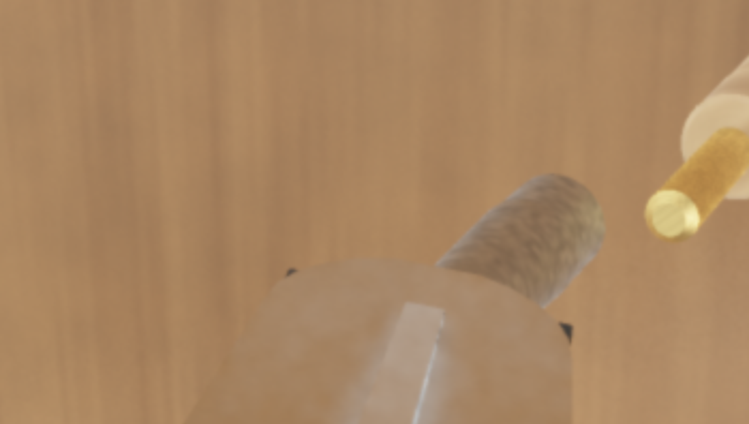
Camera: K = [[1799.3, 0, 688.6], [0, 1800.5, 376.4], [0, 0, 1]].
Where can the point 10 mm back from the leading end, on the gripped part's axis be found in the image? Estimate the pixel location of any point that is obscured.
[521, 256]
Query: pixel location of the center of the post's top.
[668, 219]
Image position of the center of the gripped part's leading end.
[558, 221]
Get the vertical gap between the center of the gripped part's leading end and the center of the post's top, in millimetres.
4
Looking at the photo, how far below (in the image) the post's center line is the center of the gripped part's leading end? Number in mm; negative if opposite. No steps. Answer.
0
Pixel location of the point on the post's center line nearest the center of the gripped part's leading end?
[658, 231]
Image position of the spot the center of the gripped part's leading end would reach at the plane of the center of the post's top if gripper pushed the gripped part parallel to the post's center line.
[570, 210]
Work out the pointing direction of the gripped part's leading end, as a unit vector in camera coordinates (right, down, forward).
[0.28, -0.40, 0.87]
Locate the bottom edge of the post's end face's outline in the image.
[669, 236]
